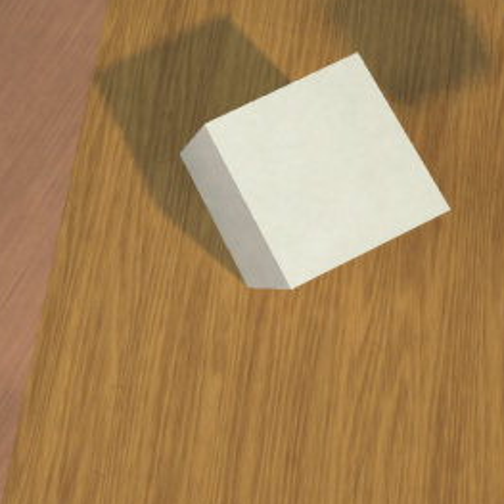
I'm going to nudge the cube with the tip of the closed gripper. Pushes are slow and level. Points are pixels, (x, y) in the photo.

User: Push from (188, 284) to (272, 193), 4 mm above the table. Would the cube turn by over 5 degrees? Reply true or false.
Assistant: false
